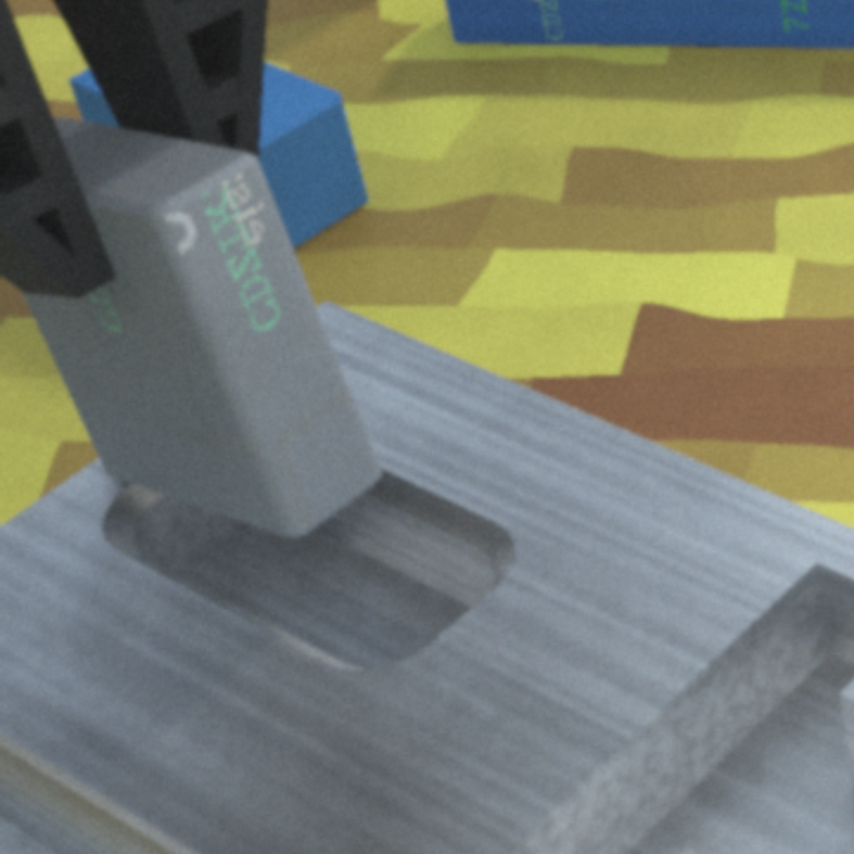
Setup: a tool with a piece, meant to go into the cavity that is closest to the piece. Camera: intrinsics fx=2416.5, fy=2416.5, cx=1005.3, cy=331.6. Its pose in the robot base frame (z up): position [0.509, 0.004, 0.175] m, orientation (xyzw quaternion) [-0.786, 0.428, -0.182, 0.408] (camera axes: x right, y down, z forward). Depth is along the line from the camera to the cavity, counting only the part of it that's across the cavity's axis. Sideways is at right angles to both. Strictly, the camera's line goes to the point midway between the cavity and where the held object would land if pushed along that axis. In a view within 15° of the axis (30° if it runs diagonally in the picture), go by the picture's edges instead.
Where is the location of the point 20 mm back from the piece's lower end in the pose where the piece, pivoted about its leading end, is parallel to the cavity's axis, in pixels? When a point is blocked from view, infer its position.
(186, 308)

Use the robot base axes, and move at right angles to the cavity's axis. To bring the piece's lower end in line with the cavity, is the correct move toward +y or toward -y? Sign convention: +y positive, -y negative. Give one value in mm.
-8.3

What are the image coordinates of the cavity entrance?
(305, 536)

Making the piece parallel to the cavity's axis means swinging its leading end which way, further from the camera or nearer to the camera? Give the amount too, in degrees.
9.9° further

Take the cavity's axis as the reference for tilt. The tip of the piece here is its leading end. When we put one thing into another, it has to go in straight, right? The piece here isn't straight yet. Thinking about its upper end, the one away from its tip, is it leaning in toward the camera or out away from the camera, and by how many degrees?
Out away from the camera, 9.9 degrees.

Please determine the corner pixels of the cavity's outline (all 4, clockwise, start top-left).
(102, 521), (243, 421), (515, 551), (376, 667)

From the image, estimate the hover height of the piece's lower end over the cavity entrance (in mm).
3.0

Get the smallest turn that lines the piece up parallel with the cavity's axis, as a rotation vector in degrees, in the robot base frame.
[11, -1, 0]

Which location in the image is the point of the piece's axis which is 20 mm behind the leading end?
(164, 296)

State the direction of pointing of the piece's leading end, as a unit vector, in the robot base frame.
[-0.02, -0.19, -0.98]

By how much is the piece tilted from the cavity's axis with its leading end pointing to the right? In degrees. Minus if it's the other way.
4.3

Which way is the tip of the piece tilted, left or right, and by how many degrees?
Right, 4.3 degrees

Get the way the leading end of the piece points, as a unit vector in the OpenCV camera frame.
[0.20, 0.85, 0.49]

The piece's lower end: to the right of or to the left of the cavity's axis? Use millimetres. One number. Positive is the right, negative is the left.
-3.7

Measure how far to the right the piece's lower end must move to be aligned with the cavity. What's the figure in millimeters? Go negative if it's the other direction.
3.7

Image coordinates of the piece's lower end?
(243, 478)

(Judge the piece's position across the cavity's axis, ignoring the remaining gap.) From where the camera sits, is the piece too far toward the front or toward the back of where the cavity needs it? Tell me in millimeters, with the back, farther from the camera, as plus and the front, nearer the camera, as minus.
+7.5 mm

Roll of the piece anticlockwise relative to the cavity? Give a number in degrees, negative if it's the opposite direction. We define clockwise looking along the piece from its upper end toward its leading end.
-1.2

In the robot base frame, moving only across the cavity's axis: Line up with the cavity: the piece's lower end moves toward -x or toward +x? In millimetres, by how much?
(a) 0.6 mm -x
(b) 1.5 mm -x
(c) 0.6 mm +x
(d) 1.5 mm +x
a

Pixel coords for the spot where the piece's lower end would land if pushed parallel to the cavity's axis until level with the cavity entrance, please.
(251, 502)
